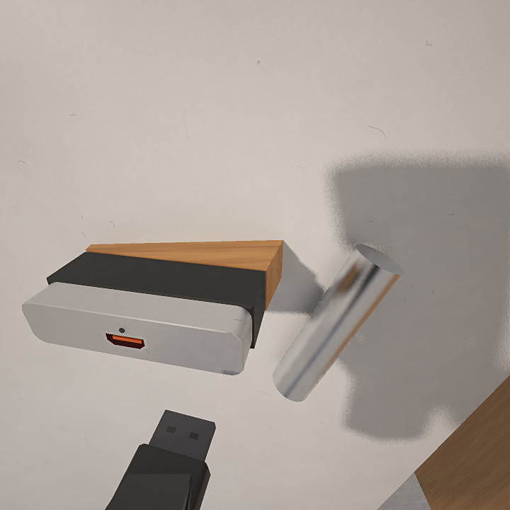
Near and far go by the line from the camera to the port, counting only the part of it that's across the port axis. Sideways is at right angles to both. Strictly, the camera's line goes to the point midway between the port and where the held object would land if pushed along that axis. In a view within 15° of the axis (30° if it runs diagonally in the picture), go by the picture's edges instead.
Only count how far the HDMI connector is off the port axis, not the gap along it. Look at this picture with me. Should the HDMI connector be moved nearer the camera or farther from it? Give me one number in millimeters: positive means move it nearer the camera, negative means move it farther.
-16.9 mm

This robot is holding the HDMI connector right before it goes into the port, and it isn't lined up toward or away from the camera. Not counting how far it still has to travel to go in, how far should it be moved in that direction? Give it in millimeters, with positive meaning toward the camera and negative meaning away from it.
-16.9 mm

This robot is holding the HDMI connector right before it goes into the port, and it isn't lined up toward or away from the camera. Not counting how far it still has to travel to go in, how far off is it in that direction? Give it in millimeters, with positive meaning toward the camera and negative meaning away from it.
+16.9 mm

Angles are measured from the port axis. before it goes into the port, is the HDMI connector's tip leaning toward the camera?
yes

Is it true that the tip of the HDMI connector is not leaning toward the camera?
No

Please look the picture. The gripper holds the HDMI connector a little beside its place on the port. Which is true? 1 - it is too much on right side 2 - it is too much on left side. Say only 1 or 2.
1
